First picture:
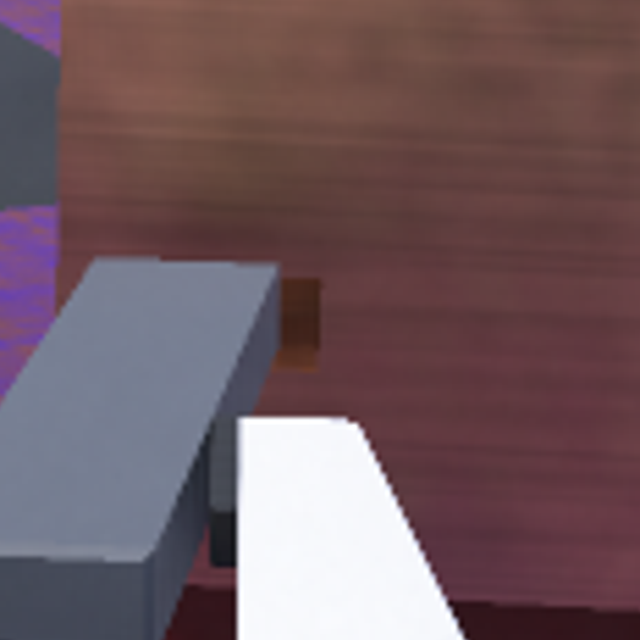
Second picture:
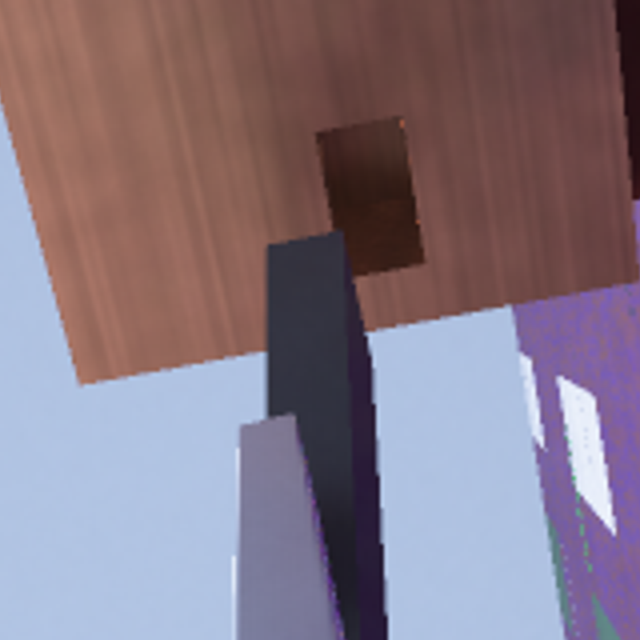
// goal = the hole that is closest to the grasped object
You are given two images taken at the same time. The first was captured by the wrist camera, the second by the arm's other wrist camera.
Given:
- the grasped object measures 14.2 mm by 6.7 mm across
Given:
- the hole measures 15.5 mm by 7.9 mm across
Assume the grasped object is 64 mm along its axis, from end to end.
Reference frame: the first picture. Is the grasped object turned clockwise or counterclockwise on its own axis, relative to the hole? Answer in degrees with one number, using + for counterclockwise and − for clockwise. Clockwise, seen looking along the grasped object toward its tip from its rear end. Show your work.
Across its tip, its midline runs from [105, 297] to [271, 304]
Matched to the hole, that would run from [105, 295] to [271, 307]
So it's rolled about 2° counterclockwise
Answer: +2
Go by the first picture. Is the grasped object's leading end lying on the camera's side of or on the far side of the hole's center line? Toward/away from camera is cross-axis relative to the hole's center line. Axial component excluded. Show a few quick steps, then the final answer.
The first picture: tip at [188, 301], hole at [225, 321]
The second picture: tip at [320, 300], hole at [371, 199]
Let g be the gap along the axis, d the offset away from the first picture's camera, and s the offset to the right in the first picture
s ≈ -3.2 mm
In the first picture it looks -0.9 mm out along the axis: 0.33 g + 0.94 d + 0.02 s = -0.9
In the second picture it looks 7.9 mm out along the axis: 0.47 g + 0.14 d - 0.87 s = 7.9
Solving: g = 12.5 mm, d = -5.3 mm
Answer: camera's side
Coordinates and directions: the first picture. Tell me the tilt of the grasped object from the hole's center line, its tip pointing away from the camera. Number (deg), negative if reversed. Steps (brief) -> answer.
If it were straight, the grasped object would be seen about 19° from end-on
It's seen about 18° from end-on
Its rear end leans 19 - 18 = 1° towards the camera, so its tip points away from the camera
Answer: +1
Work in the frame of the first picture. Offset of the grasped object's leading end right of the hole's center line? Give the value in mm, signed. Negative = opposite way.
-3.2
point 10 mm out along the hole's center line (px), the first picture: [216, 362]
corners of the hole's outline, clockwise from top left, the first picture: [131, 269], [321, 279], [317, 372], [129, 362]
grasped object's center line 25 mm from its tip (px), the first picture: [137, 397]
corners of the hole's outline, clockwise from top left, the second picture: [314, 132], [402, 114], [425, 264], [342, 280]
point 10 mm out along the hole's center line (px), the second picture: [379, 252]
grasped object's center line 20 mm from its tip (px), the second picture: [324, 437]
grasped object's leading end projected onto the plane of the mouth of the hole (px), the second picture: [313, 232]
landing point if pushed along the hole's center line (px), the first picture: [200, 252]
